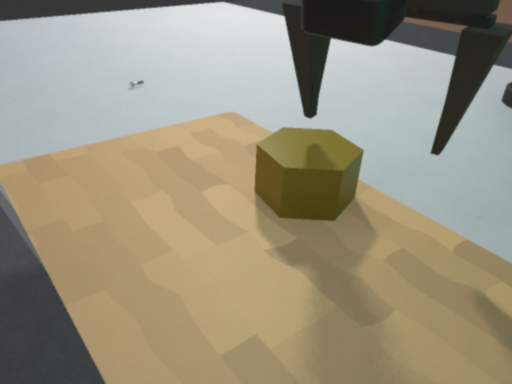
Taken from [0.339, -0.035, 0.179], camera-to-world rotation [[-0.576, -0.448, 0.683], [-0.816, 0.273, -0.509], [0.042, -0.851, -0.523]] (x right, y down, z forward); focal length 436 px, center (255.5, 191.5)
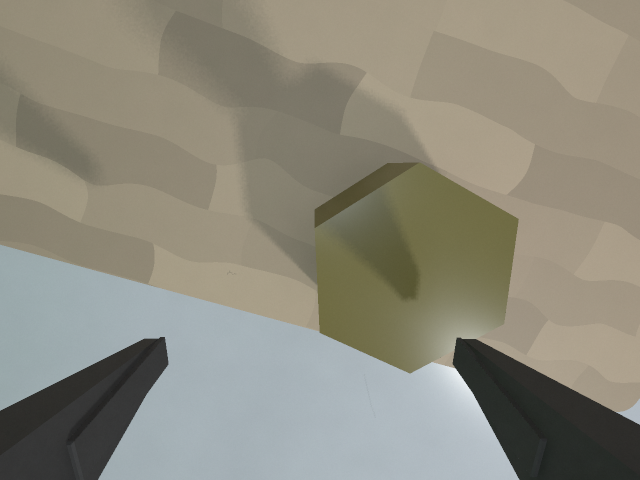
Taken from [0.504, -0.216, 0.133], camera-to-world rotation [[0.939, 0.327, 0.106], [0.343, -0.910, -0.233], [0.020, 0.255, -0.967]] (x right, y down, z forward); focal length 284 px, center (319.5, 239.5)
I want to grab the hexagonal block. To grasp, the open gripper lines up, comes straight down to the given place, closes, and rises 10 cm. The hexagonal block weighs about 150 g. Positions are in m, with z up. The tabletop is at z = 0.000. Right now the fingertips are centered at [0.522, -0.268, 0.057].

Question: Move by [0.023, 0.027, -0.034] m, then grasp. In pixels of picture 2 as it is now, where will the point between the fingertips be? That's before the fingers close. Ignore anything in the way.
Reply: [386, 260]

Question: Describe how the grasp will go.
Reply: It's held firmly, and lifts cleanly.

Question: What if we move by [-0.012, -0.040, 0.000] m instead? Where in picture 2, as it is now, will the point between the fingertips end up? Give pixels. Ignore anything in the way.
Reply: [238, 435]
